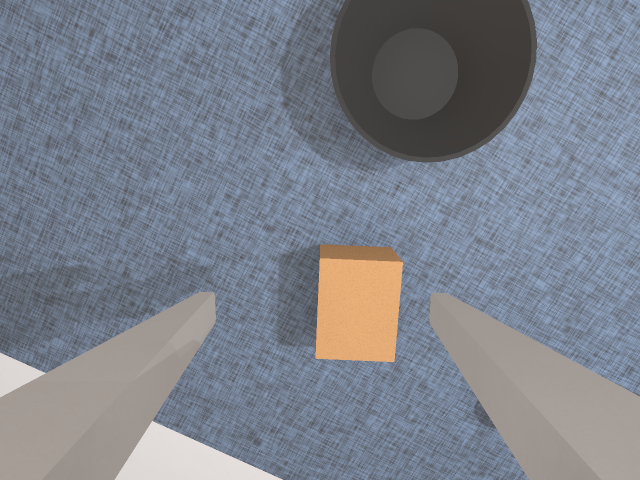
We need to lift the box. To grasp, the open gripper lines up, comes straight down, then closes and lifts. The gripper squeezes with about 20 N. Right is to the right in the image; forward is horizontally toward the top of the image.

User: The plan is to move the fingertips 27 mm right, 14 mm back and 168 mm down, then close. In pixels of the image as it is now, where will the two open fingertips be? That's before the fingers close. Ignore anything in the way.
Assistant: (303, 248) and (406, 249)

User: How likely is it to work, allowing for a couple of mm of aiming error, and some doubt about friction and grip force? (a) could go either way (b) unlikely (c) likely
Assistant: c
